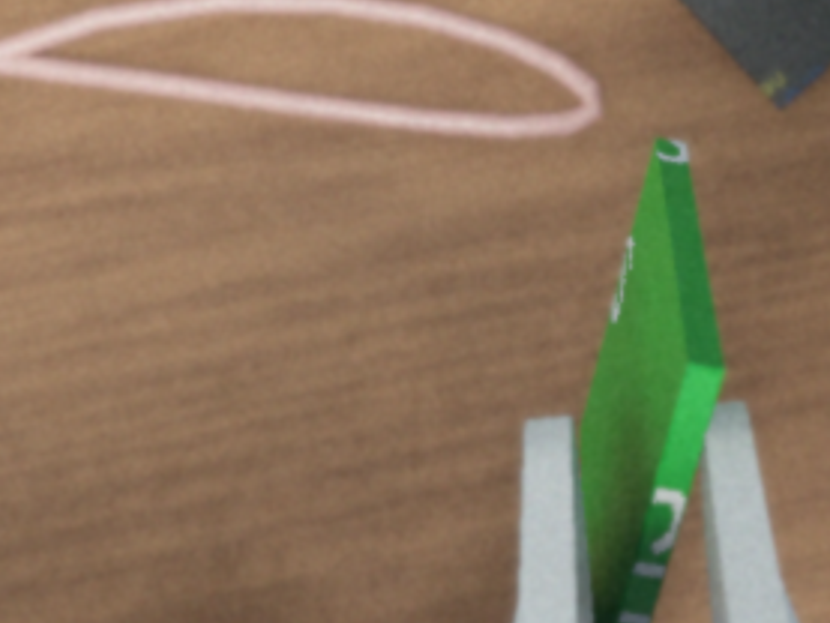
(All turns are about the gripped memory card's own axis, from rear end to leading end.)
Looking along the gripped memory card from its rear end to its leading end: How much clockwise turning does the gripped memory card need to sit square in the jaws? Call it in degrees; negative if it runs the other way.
-17
